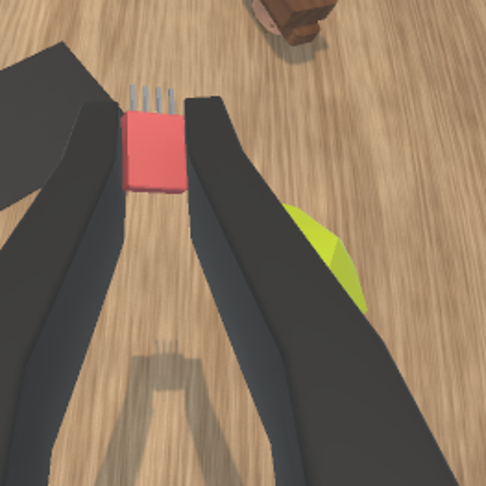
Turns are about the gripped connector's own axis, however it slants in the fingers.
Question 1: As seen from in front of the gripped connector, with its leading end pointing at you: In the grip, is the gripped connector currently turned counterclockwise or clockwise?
counterclockwise
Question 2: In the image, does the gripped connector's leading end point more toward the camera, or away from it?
away
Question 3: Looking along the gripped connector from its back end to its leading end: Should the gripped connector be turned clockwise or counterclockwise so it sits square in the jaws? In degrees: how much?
counterclockwise, 21.8 degrees
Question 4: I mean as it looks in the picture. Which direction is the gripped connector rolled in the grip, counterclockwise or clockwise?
clockwise
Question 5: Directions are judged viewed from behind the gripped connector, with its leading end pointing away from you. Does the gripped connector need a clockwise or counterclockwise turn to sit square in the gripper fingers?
counterclockwise
